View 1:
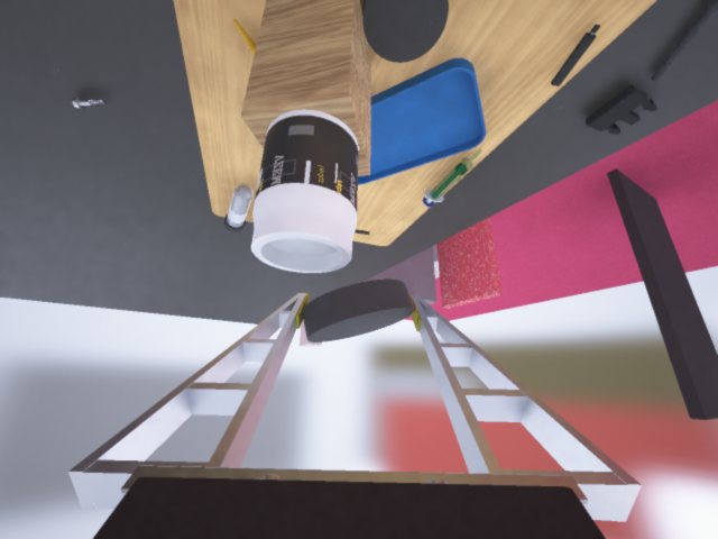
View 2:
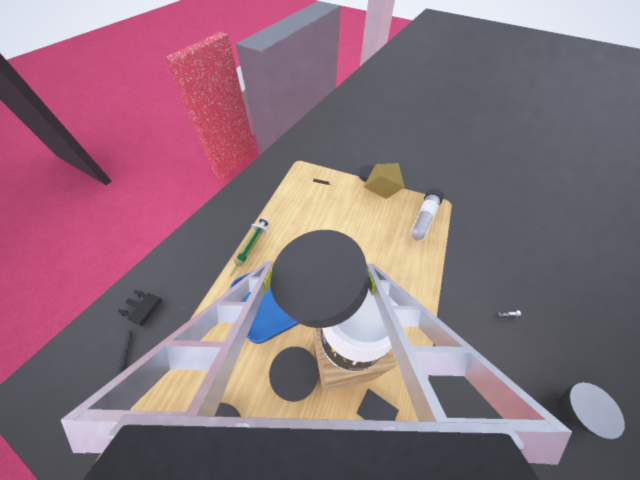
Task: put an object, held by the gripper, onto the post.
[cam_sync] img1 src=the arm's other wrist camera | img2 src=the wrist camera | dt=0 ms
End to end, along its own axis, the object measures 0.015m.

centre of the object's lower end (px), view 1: [354, 300]
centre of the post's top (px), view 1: [302, 256]
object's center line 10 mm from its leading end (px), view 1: [359, 317]
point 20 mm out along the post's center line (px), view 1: [299, 291]
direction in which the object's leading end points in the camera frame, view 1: [-0.25, -0.90, 0.35]
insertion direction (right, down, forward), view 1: [0.02, -0.93, 0.35]
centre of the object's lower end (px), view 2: [322, 281]
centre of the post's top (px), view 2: [364, 308]
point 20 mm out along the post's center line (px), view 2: [369, 297]
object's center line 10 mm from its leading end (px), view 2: [318, 274]
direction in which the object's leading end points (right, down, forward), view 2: [0.26, 0.54, 0.80]
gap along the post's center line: 21.7 mm
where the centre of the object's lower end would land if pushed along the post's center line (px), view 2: [322, 294]
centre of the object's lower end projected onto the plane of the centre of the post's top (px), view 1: [355, 264]
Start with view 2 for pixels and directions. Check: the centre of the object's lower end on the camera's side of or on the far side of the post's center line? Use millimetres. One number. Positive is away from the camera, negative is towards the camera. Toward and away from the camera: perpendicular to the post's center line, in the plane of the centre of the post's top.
2.2
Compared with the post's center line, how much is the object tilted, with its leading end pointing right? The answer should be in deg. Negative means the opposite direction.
15.4
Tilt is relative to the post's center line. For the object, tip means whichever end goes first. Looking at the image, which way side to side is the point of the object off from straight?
Right
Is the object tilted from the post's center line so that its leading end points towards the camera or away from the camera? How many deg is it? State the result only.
4.4° away
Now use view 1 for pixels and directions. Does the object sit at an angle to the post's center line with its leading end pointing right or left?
left
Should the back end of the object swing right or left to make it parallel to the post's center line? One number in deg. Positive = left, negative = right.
15.8
